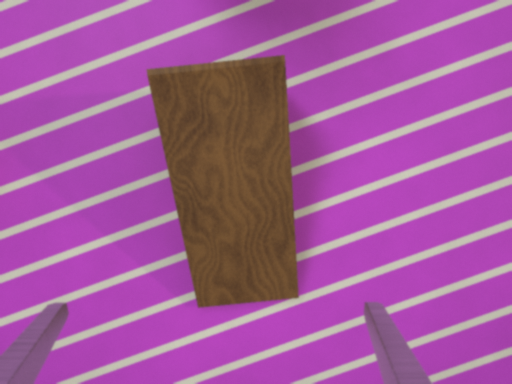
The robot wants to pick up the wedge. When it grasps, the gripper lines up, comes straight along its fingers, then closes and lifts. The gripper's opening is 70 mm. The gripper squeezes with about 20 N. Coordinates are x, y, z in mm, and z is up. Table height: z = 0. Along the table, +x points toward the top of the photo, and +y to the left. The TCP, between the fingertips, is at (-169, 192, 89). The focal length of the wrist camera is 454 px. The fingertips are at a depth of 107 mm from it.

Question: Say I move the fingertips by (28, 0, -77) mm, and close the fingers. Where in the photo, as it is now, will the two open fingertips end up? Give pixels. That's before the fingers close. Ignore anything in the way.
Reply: (144, 176) and (318, 176)

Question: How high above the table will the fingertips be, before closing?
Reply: 12 mm

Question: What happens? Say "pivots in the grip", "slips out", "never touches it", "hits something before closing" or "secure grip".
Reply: secure grip

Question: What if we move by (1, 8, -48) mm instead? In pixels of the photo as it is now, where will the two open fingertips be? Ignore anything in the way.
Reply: (102, 259) and (307, 259)
